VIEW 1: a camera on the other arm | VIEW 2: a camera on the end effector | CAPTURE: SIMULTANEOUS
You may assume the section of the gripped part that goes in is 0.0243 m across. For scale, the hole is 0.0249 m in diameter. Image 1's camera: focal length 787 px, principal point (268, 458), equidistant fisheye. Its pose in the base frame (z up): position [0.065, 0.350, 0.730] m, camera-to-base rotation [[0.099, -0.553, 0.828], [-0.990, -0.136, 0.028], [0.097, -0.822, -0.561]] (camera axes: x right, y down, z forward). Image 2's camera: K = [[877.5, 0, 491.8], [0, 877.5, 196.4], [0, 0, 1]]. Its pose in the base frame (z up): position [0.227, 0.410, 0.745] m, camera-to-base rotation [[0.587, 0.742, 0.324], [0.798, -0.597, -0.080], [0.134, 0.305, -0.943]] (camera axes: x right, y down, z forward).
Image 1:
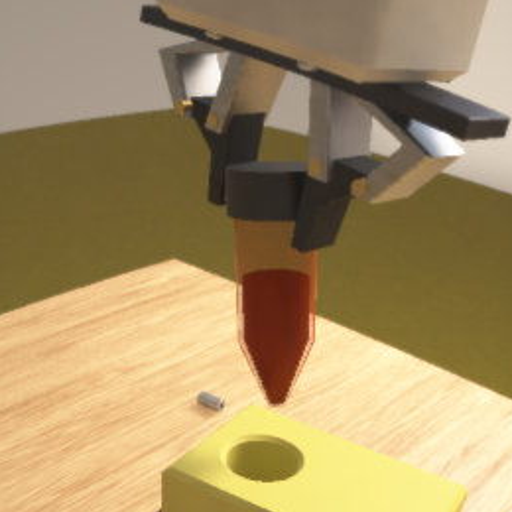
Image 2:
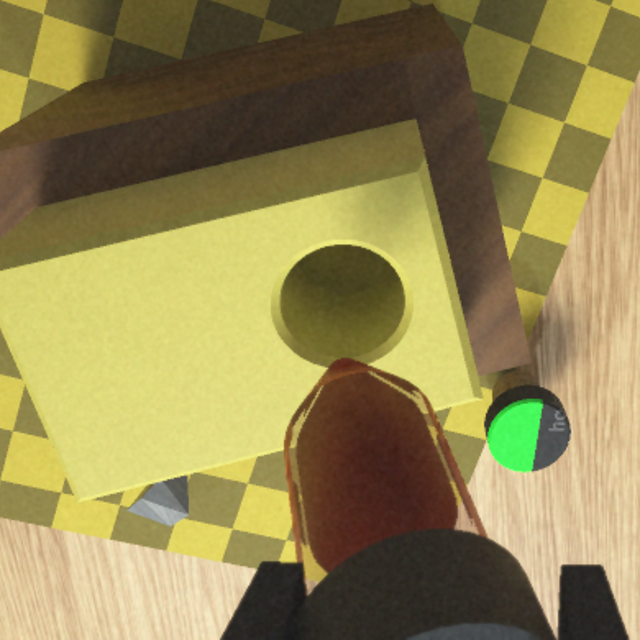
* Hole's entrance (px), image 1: (262, 457)
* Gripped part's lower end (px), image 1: (276, 403)
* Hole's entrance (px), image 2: (342, 305)
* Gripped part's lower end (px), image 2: (343, 372)
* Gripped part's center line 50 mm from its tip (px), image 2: (395, 562)
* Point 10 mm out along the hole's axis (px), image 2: (341, 328)
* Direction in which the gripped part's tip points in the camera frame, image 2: [-0.29, -0.31, 0.91]
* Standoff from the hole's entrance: 18.8 mm
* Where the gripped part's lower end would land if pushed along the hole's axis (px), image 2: (346, 326)
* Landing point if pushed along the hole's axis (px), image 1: (270, 451)
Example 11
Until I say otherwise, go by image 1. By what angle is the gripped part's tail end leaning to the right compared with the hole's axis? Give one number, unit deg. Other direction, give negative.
-6
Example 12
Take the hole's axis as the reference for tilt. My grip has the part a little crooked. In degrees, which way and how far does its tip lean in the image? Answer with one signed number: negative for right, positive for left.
-6°
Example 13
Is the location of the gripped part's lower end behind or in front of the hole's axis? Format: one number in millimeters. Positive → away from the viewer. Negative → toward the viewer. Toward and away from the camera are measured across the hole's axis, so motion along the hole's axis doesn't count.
3.9
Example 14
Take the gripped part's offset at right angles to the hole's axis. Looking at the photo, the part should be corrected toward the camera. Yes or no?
Yes
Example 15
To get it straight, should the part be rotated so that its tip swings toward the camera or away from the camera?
Away from the camera
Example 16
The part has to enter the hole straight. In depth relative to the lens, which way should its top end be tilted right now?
Toward the lens
